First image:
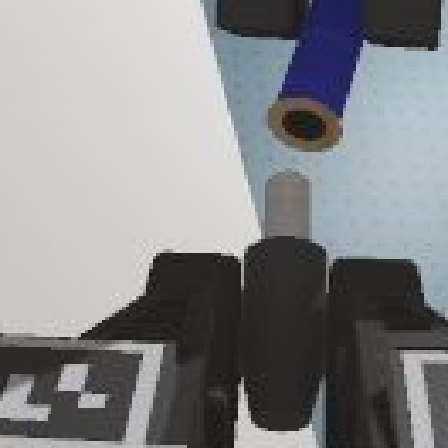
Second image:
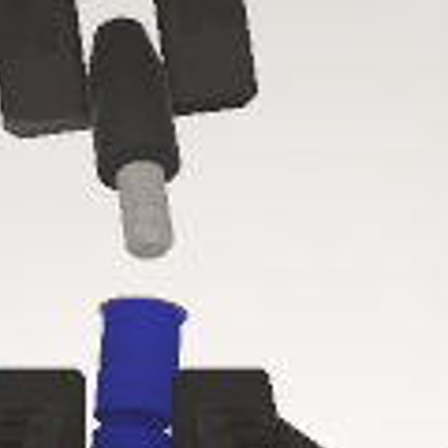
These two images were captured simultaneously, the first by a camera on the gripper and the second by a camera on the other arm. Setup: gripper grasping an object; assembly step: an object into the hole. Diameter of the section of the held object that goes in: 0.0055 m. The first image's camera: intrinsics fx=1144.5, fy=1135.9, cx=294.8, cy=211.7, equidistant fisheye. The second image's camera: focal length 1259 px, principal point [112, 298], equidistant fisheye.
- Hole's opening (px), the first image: [304, 125]
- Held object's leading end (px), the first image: [288, 179]
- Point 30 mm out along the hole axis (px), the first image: [242, 321]
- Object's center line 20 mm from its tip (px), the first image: [283, 326]
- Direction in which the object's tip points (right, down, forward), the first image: [0.02, -0.84, 0.54]
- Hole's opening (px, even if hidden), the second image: [143, 313]
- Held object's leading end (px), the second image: [150, 251]
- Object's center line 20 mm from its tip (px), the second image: [130, 107]
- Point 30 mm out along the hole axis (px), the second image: [164, 74]
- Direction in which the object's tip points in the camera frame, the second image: [0.11, 0.88, -0.47]
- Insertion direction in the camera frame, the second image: [-0.09, 0.93, -0.36]
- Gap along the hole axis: 8 mm
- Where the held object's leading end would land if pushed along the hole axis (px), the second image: [144, 318]
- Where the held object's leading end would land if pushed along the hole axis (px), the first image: [303, 132]
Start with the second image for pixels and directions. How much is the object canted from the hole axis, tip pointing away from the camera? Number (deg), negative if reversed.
-7
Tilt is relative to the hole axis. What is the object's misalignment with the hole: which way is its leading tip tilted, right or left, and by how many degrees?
Right, 11 degrees
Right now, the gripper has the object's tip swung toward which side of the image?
Right
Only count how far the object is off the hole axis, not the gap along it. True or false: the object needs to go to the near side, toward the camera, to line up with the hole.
True
